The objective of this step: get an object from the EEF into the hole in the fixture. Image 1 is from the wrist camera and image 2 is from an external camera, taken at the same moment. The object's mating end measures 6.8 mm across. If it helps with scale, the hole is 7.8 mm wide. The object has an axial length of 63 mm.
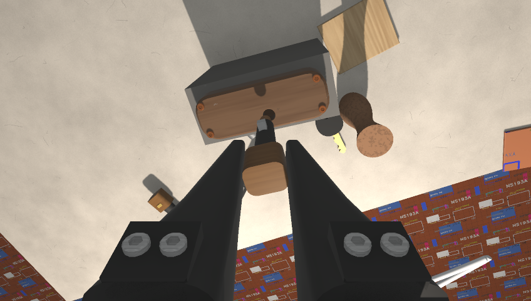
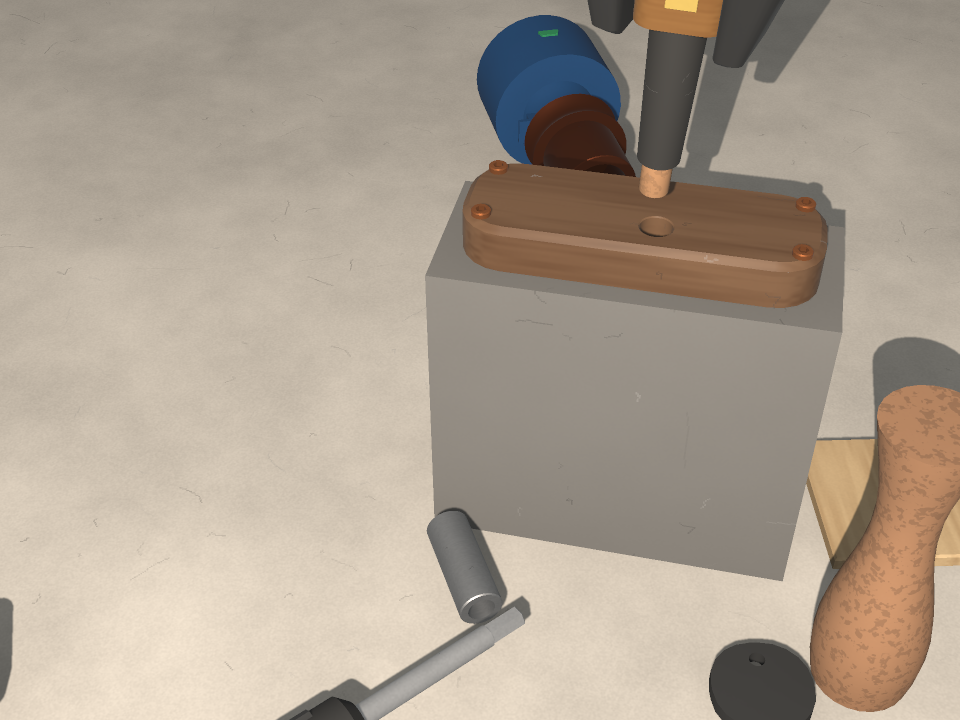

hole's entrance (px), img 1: (269, 115)
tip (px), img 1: (265, 120)
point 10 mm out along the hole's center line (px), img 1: (268, 120)
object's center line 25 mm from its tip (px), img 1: (265, 139)
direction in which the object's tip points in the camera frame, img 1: [0.00, -0.48, 0.87]
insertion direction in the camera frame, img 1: [0.07, -0.42, 0.90]
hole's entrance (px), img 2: (656, 226)
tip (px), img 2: (653, 189)
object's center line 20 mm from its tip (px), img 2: (665, 115)
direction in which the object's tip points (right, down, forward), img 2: [-0.03, 0.69, 0.72]
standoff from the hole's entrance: 9.7 mm
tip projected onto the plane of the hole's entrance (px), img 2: (650, 224)
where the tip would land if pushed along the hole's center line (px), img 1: (266, 115)

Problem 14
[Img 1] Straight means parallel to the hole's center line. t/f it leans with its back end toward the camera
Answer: false

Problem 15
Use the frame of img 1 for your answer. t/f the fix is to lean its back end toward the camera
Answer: true

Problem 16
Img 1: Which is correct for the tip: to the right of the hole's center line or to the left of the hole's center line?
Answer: left

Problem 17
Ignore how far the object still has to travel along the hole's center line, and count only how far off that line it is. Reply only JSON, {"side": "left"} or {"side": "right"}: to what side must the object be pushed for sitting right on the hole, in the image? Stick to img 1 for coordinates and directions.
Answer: {"side": "right"}

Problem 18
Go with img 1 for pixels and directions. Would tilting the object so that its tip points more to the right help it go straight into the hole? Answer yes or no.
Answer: yes

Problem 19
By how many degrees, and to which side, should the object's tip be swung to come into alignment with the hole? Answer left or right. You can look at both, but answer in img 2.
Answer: 2 degrees, right

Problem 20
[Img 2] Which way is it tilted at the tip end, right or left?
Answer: left

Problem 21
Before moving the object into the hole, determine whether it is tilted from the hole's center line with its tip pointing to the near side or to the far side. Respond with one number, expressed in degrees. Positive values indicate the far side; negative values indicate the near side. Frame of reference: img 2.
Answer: 5

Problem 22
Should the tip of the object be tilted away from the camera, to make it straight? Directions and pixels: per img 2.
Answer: No
